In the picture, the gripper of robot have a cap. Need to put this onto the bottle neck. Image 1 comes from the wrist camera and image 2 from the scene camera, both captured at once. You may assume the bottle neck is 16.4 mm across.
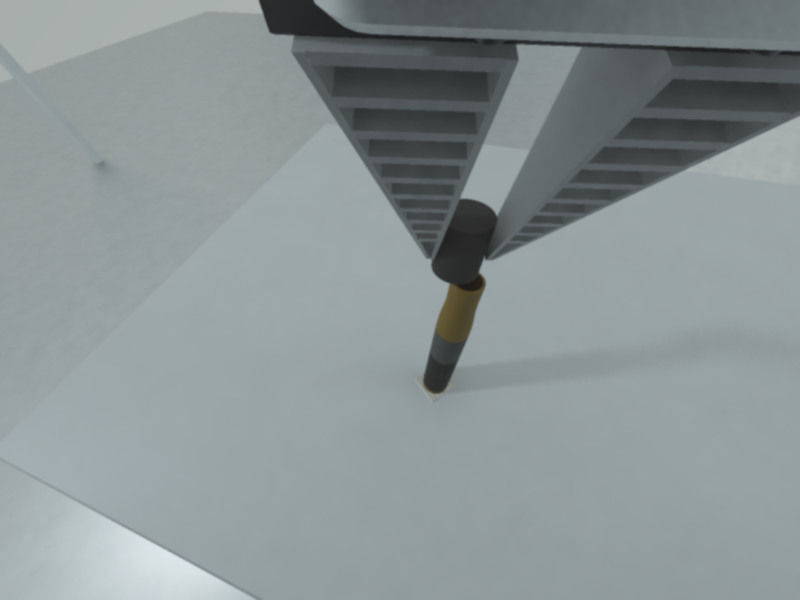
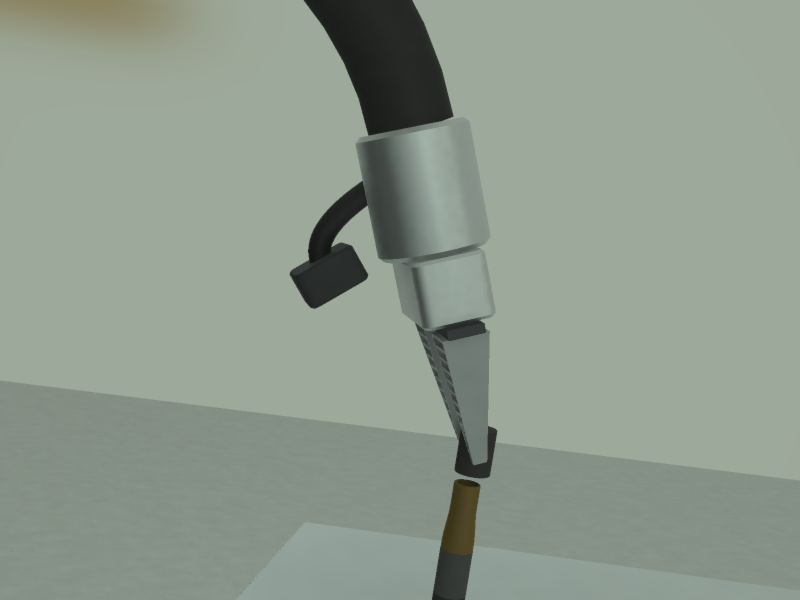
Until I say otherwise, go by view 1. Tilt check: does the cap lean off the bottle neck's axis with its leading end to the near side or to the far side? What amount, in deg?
0°
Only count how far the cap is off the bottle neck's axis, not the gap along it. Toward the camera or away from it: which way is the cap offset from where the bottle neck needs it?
Away
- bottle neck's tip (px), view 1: (468, 280)
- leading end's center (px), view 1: (454, 267)
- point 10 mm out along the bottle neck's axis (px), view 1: (473, 265)
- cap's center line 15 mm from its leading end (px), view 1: (461, 242)
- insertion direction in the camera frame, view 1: [-0.03, 0.61, 0.79]
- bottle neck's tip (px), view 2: (467, 483)
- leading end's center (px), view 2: (472, 472)
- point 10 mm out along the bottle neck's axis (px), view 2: (470, 467)
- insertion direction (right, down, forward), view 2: [-0.15, 0.98, 0.10]
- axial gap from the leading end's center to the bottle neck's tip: 4.7 mm
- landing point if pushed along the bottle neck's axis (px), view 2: (470, 480)
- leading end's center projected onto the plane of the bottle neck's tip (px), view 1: (453, 273)
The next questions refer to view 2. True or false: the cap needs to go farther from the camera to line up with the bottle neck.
False
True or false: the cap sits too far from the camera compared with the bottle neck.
True
